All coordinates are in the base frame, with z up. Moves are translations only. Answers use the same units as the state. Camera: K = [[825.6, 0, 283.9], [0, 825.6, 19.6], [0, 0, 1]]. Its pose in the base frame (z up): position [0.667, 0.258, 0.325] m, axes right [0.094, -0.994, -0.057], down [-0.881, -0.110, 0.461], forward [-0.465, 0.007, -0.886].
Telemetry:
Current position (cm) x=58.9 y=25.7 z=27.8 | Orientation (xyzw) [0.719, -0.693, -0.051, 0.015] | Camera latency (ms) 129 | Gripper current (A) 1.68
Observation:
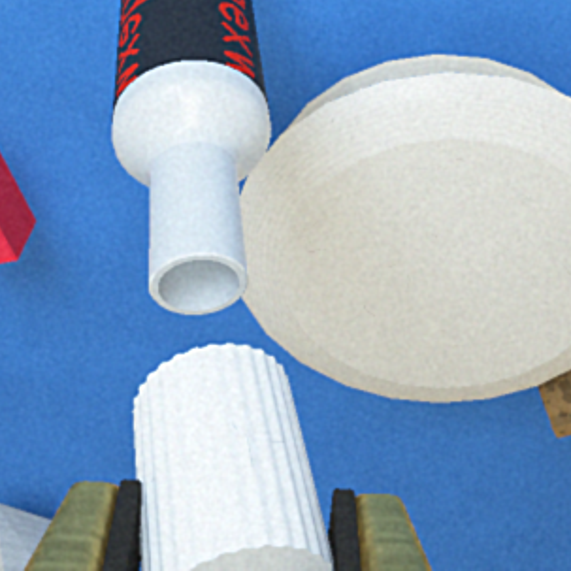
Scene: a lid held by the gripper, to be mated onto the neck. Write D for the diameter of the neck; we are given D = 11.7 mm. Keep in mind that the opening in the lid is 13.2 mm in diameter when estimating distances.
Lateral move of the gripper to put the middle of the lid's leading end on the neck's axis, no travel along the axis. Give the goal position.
x=59.2 y=25.8 z=27.9

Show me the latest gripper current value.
1.68 A

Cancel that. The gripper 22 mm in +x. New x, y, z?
x=61.1 y=25.7 z=27.8
